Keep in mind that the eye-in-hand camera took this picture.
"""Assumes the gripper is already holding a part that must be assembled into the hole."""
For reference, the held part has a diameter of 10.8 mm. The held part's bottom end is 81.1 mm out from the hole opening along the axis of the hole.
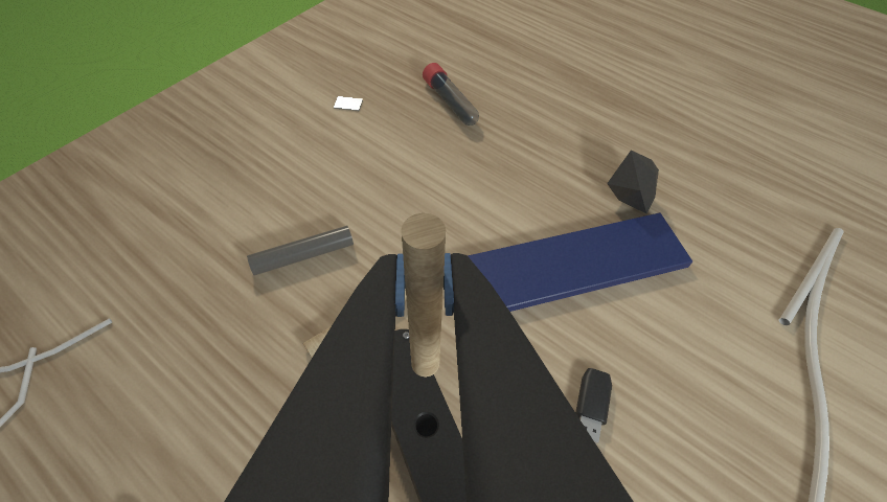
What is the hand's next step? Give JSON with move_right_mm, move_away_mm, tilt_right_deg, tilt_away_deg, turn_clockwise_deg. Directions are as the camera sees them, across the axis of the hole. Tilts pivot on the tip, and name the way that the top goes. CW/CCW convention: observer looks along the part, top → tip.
{"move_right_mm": 0.0, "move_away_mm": -1.5, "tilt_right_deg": 0, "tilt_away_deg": 0, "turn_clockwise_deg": 0}
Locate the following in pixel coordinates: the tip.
[425, 363]
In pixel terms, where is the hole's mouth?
[426, 424]
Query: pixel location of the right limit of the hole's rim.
[437, 424]
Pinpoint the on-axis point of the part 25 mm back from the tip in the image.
[425, 335]
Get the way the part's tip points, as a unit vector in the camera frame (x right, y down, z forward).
[-0.02, 0.56, 0.83]
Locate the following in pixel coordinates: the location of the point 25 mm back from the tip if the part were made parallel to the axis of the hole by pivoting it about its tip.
[425, 335]
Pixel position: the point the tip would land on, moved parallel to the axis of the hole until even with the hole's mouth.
[426, 421]
